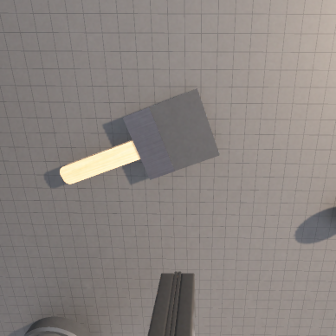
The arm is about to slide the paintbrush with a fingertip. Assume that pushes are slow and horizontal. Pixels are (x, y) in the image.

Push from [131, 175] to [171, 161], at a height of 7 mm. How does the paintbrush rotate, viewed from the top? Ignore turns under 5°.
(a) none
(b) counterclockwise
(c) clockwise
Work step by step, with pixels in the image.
In the image, it goes mostly right.
The center of mass is at [149, 144].
The push's line passes below the center of mass.
Pushing right, below the center of mass, turns it counterclockwise.
Answer: b
